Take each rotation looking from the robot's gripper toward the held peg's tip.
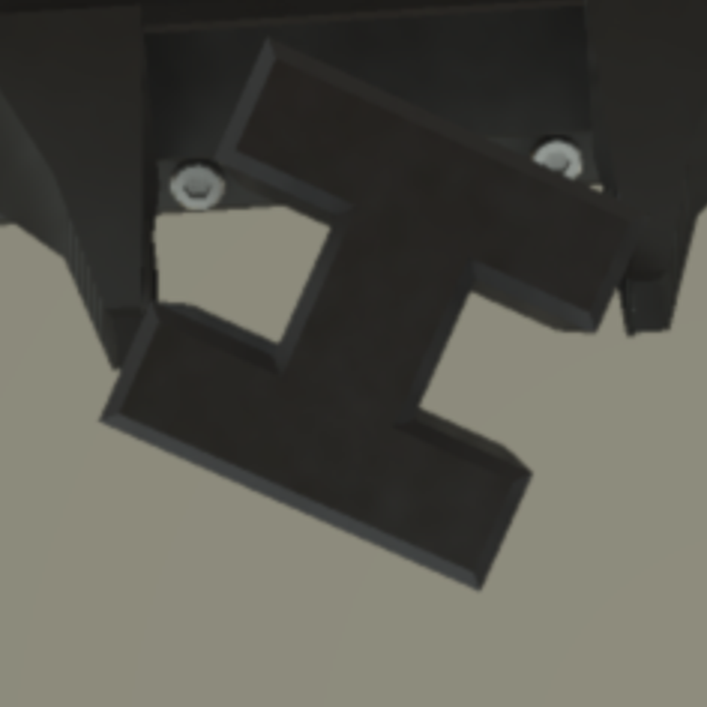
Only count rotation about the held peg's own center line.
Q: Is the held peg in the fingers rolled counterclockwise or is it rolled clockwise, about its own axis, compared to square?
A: Counterclockwise
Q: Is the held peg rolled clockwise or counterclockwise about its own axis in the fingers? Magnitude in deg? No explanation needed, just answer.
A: 29° counterclockwise
